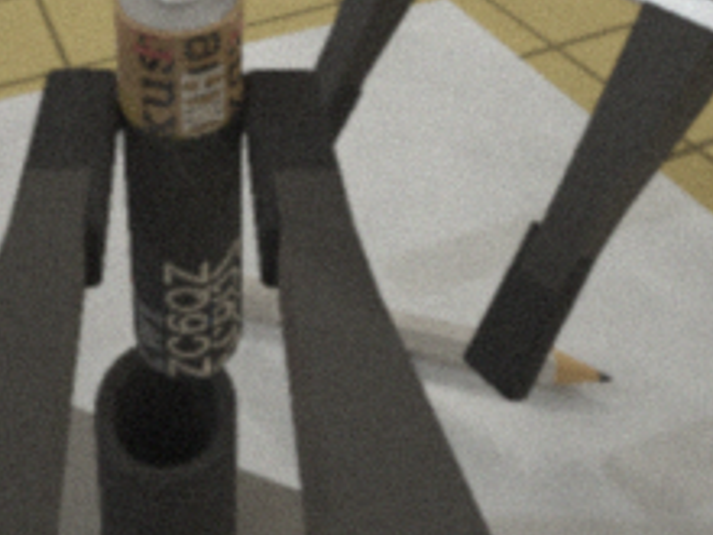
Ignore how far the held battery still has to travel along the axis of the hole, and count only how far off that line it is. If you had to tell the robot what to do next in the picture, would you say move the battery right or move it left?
I'd say move it left.
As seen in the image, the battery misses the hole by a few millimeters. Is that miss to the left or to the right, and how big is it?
To the right, 4.1 mm
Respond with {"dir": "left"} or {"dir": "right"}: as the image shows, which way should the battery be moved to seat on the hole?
{"dir": "left"}
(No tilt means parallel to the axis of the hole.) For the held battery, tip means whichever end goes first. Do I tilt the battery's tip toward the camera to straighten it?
Yes.
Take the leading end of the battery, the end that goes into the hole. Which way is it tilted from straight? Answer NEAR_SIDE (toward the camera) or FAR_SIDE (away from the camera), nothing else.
FAR_SIDE
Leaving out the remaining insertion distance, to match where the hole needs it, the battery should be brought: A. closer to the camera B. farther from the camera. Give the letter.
B
